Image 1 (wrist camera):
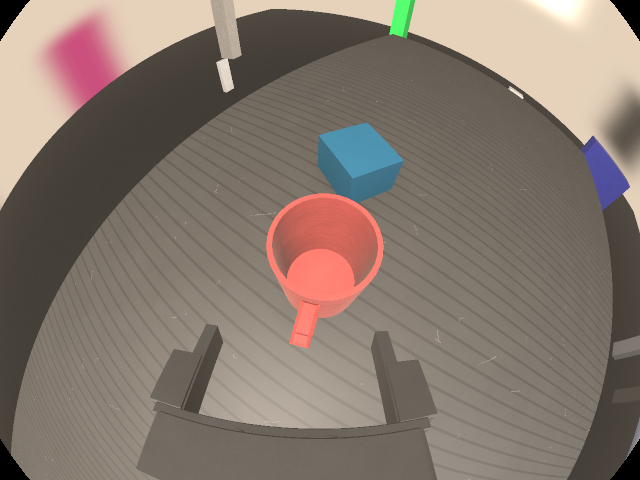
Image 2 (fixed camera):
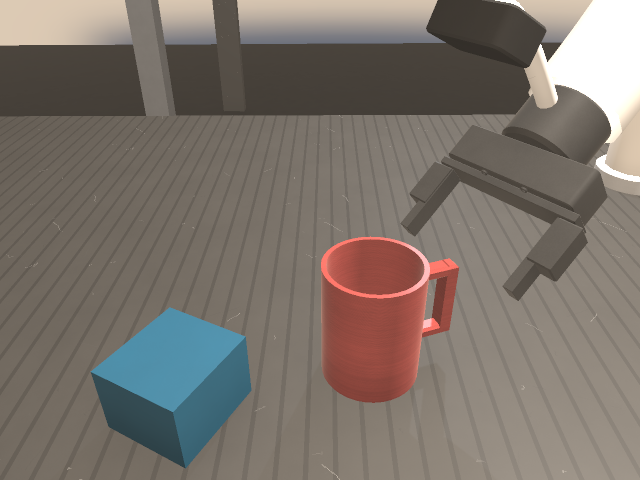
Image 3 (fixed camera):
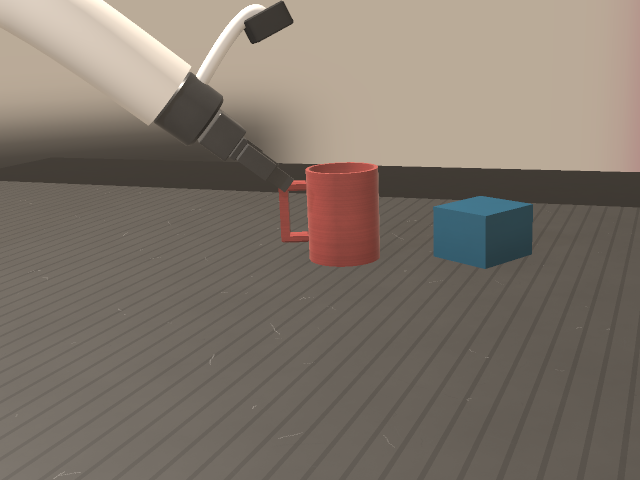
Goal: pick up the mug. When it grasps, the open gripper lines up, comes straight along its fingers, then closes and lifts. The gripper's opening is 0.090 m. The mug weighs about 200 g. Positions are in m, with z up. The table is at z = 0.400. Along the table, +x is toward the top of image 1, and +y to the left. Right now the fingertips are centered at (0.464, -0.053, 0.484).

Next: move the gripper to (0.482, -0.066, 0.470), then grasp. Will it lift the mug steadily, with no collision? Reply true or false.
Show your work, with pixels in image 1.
Open fingertips: (249, 310) and (385, 312)
Their height above the table: 0.070 m
Way in: clear.
The fingers overlap it by 0.022 m from their tips.
Width at the pads: 0.013 m
Once gripped, the pads press on it head-on.
Weight: about 200 g
Center of mass: (320, 275)
The pads can hold that.
Answer: true

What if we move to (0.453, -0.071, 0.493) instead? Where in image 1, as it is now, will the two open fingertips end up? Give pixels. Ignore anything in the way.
(244, 355) and (408, 355)

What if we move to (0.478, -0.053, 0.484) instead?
(222, 310) and (371, 316)

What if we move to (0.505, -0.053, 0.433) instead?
(247, 288) and (355, 291)

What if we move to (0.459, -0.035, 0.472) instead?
(202, 339) and (339, 349)
